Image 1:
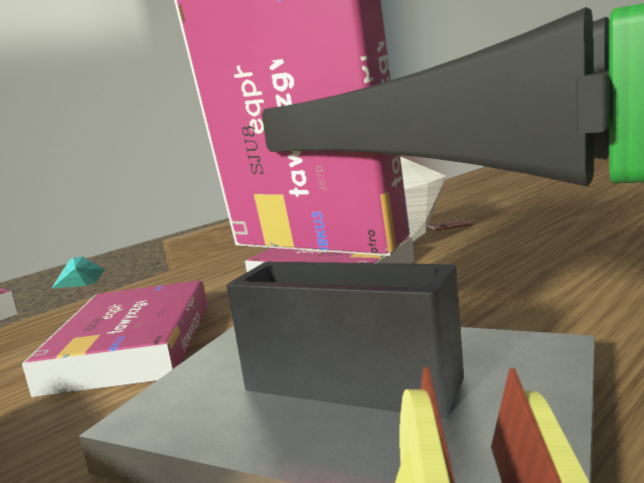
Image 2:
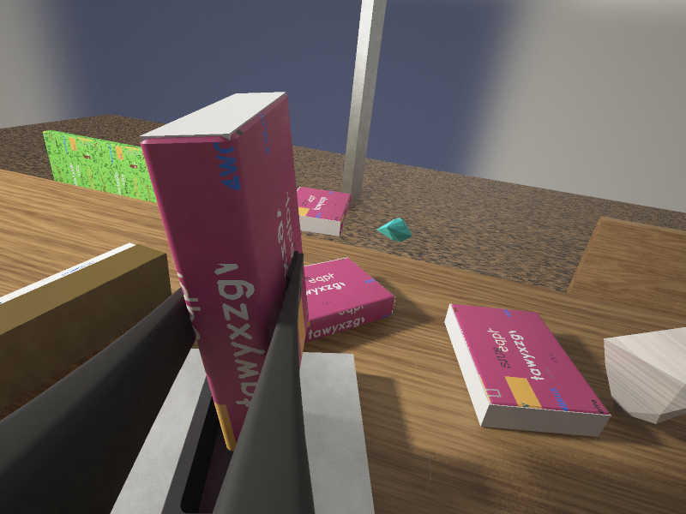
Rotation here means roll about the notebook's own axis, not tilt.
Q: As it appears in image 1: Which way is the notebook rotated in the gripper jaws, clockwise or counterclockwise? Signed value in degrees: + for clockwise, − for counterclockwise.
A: 0
